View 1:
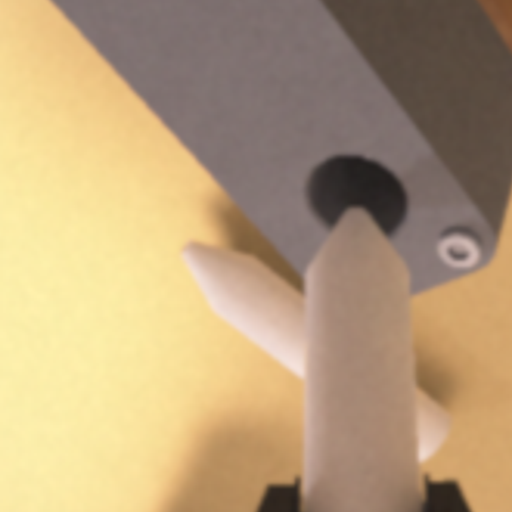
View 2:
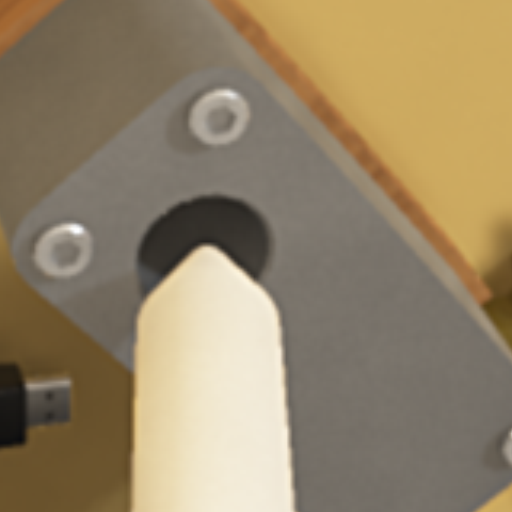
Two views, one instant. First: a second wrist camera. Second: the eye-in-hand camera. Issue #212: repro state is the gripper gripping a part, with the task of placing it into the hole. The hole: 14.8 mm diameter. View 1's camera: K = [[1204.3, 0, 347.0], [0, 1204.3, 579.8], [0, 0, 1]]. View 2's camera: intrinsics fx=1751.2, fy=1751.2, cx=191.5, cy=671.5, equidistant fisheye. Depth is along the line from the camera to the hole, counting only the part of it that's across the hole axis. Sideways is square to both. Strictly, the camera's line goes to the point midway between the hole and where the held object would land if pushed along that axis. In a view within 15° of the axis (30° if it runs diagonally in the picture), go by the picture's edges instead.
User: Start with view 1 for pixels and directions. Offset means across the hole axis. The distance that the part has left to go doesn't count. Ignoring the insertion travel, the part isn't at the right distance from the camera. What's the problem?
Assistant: It's too far from the camera.
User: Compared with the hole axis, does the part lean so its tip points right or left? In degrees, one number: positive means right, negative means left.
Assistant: -14.3
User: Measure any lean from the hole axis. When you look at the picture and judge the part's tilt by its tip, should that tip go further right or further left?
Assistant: The tip should go further right.
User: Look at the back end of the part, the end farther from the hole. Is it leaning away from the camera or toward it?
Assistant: Toward it
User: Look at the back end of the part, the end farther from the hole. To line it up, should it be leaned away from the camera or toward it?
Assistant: Away
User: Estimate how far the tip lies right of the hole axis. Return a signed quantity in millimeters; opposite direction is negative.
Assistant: +0.7
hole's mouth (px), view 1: (357, 200)
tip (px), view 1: (355, 217)
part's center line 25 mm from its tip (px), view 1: (359, 347)
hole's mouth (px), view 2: (204, 258)
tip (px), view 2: (206, 260)
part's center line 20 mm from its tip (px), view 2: (209, 372)
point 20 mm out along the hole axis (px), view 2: (259, 361)
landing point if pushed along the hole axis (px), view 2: (201, 250)
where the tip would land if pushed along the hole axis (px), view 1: (359, 207)
